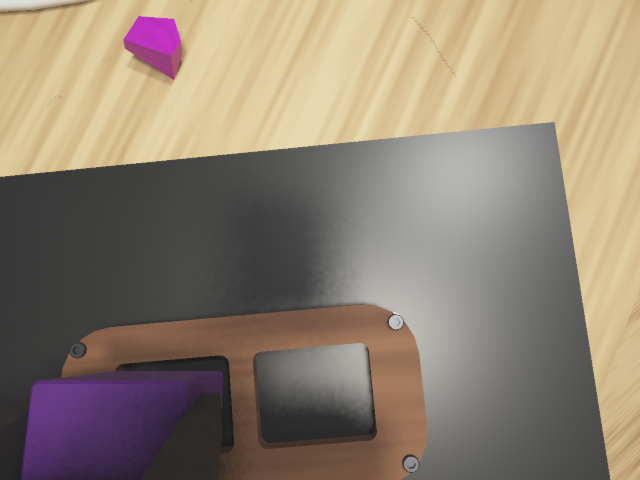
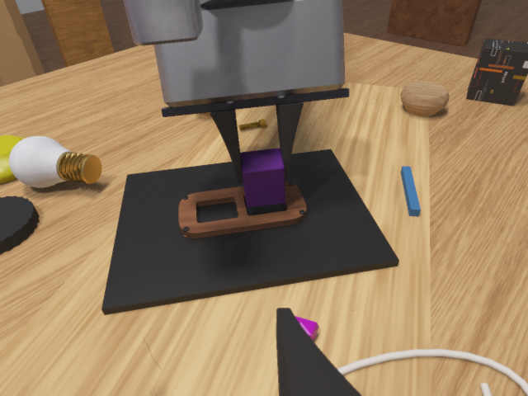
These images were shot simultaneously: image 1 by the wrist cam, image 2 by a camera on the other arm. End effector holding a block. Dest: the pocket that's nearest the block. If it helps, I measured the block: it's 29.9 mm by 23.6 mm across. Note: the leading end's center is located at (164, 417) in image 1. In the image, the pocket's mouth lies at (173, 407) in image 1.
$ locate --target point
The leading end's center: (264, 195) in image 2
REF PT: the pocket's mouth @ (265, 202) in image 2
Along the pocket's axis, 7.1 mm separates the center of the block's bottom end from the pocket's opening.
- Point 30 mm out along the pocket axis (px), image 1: (125, 439)
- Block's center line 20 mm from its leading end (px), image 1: (135, 431)
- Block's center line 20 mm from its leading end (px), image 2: (263, 176)
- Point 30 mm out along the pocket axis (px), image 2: (263, 172)
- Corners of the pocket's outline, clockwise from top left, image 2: (242, 195), (281, 190), (288, 210), (247, 216)
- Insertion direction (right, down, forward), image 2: [0.03, 0.78, 0.63]
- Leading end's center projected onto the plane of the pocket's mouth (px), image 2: (264, 201)
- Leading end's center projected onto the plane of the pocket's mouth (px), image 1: (173, 411)

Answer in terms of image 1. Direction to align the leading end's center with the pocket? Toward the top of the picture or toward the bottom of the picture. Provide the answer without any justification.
Up

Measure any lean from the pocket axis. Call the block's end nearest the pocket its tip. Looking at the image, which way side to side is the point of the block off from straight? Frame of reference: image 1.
Left

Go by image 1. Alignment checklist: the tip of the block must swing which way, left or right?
right

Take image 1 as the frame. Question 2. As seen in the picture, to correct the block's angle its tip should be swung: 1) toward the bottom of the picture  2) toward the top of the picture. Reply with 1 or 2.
2

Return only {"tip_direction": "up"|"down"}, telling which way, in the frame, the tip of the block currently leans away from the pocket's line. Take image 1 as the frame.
{"tip_direction": "down"}

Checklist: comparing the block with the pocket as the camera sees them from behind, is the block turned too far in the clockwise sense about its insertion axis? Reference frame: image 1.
Yes

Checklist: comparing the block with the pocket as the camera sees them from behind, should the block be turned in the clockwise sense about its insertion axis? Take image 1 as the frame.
No

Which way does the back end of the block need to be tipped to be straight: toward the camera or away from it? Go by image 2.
The back end needs to be tipped away from the camera.

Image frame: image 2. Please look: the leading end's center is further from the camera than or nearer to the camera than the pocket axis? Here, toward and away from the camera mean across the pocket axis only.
Further
